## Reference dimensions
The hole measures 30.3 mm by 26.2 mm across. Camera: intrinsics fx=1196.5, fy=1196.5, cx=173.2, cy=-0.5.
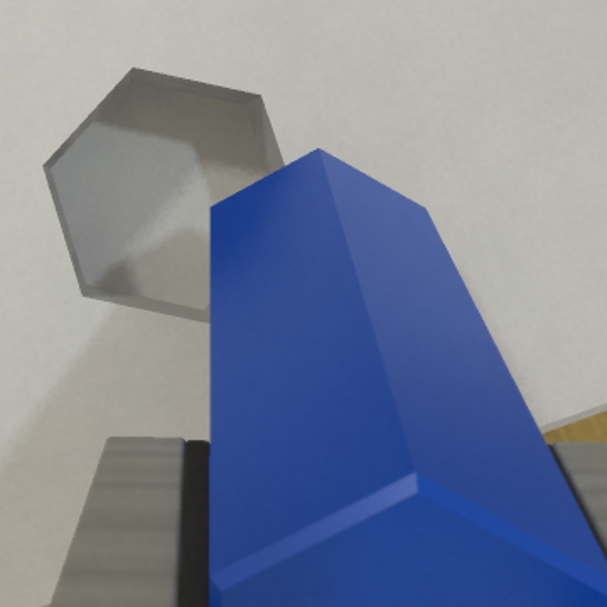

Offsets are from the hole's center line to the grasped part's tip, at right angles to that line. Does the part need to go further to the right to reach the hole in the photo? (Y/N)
N
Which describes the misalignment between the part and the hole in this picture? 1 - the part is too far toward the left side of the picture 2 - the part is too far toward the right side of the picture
2
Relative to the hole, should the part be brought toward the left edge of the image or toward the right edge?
It should be brought toward the left edge.
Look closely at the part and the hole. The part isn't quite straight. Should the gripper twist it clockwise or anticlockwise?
anticlockwise
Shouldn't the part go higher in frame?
Yes
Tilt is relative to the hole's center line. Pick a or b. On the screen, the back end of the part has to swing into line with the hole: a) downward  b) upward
b
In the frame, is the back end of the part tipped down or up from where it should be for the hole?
down
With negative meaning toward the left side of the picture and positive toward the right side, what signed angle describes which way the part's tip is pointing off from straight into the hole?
+4°
